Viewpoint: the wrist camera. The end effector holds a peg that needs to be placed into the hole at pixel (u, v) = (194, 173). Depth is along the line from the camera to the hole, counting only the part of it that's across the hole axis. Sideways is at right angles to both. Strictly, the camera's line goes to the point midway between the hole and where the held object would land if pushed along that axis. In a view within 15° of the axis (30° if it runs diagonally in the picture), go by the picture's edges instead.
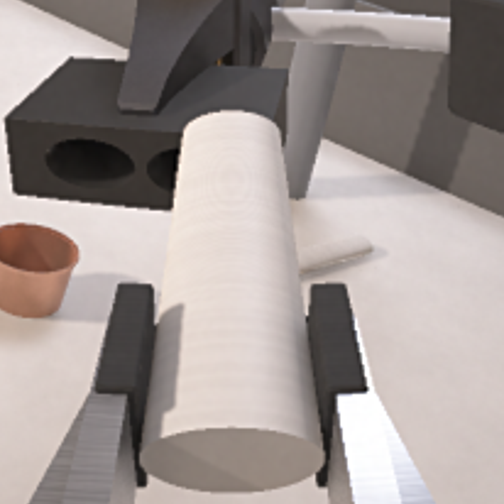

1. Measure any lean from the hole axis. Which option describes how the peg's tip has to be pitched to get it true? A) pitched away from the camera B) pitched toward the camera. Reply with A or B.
B
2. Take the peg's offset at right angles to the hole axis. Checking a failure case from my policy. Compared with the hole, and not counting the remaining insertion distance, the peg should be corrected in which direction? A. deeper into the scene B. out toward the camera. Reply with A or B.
A
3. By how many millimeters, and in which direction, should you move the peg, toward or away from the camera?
16.0 mm away from the camera
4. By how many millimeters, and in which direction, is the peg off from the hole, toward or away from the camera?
16.0 mm toward the camera
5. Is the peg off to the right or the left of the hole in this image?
The right
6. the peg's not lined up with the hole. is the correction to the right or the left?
to the left
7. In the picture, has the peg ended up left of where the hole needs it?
No
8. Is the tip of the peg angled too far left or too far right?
Too far left
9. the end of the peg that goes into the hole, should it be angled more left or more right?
right
